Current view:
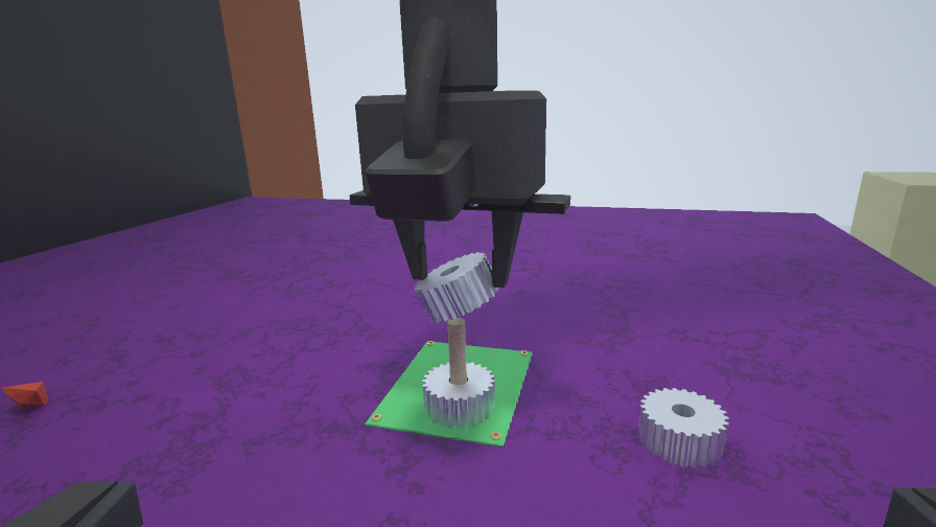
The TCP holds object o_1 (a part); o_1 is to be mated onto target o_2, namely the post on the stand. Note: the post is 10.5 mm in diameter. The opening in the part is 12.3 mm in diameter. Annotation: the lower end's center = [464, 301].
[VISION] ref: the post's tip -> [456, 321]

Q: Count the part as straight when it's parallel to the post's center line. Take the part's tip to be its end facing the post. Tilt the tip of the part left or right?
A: Left
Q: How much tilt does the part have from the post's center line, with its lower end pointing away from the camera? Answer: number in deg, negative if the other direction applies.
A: -3
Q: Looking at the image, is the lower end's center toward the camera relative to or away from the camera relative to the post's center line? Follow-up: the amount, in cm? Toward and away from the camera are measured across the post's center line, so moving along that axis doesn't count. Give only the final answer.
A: toward, 0.41 cm
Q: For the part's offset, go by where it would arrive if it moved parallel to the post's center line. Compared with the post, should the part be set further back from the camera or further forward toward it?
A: Further back
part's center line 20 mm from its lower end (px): [449, 271]
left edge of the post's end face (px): [447, 321]
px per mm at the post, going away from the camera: 0.7
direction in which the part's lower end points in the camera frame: [0.42, 0.87, 0.25]
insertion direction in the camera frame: [0.03, 0.95, 0.31]
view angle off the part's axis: 72°
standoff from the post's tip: 1.46 cm
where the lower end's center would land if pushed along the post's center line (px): [465, 323]
